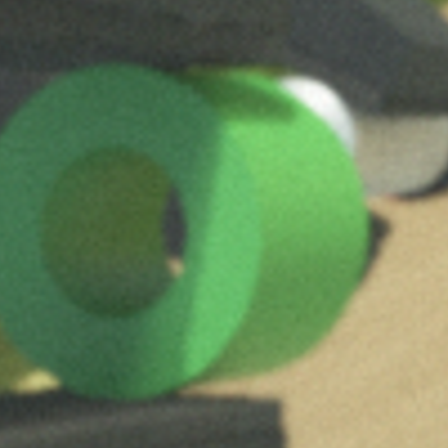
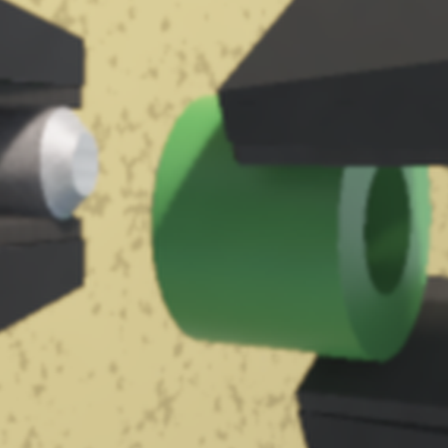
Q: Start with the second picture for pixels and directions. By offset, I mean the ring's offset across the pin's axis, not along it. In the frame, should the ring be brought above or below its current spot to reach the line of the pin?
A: Above

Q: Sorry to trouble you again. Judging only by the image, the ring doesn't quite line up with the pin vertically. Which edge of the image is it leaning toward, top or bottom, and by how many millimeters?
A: Bottom, 4 mm

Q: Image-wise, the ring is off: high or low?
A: Low

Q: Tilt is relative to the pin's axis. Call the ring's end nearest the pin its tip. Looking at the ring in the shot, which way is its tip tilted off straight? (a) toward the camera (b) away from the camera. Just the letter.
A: b

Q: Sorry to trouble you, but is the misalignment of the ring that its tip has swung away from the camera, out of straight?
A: Yes

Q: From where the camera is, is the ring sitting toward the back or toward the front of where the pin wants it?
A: back

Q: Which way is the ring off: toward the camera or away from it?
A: Away from the camera, 3 mm.

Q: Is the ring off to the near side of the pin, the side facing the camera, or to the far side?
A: far
